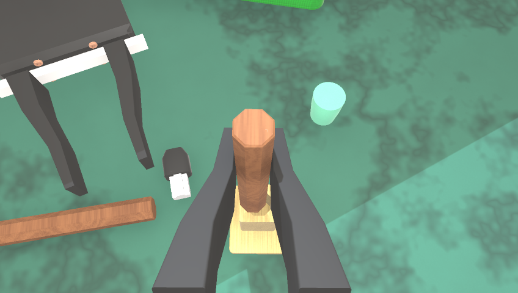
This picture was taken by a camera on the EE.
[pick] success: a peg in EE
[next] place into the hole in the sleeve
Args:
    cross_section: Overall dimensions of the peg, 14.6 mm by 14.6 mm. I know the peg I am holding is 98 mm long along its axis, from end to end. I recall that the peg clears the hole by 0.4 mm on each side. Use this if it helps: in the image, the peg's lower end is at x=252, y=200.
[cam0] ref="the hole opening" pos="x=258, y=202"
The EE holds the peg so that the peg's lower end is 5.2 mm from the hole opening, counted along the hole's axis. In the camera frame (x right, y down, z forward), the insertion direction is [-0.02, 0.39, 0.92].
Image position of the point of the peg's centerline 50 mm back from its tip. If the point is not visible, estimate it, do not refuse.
x=253, y=172
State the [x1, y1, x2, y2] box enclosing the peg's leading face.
[241, 189, 264, 211]
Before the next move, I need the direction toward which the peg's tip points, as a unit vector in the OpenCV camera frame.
[-0.02, 0.39, 0.92]
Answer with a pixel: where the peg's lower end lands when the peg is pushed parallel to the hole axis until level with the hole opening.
x=252, y=202
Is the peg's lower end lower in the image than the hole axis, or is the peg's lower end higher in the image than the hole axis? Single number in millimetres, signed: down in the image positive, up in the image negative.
-0.1
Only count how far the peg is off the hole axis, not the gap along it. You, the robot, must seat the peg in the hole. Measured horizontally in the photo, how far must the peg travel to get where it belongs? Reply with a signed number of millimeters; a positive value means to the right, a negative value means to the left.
+3.5 mm
